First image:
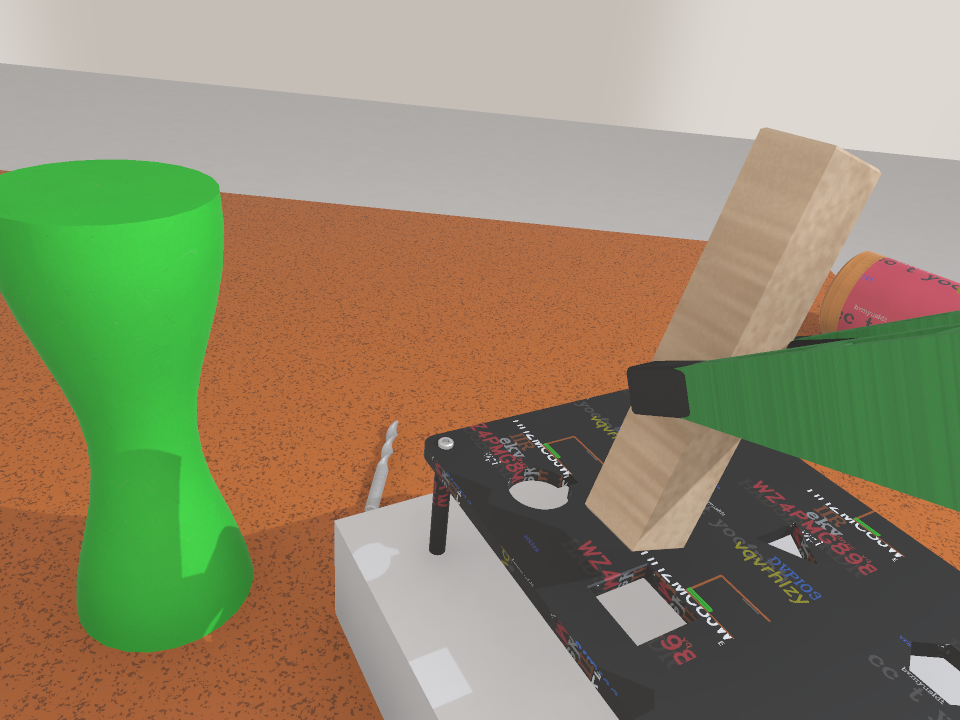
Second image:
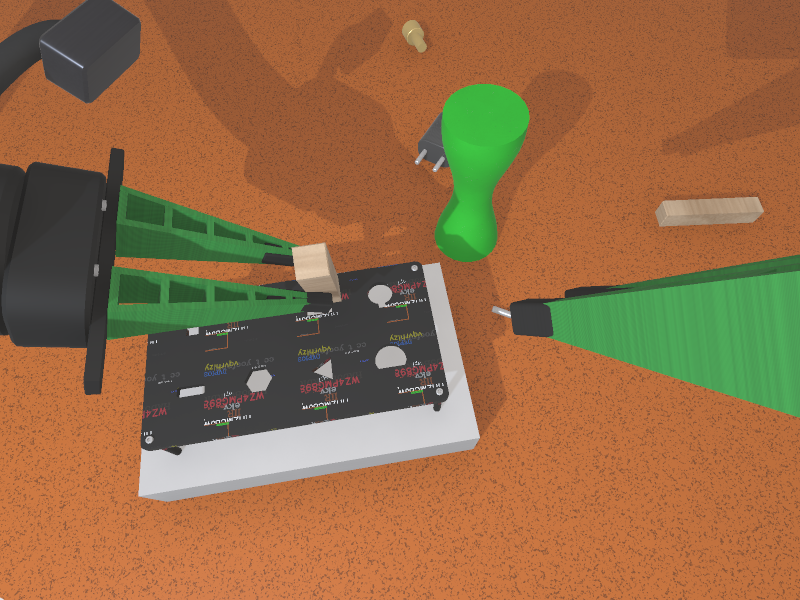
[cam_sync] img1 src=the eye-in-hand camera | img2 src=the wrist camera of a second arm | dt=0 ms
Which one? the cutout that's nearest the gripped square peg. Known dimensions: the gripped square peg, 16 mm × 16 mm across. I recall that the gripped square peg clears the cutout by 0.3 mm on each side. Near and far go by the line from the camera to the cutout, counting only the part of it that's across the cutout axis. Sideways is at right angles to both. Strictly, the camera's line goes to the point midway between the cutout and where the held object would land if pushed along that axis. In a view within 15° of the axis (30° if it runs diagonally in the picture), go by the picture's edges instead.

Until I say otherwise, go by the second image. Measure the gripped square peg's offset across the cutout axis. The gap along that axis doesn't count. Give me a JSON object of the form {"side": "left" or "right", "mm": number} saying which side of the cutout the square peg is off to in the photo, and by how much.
{"side": "right", "mm": 7.9}
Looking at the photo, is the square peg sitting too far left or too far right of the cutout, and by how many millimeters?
Too far right, 7.9 mm
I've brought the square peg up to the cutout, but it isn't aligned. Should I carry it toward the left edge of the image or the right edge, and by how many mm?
The left edge, 7.9 mm
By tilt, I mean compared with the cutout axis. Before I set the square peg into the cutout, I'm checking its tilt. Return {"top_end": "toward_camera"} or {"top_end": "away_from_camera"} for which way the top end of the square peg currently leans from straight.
{"top_end": "toward_camera"}
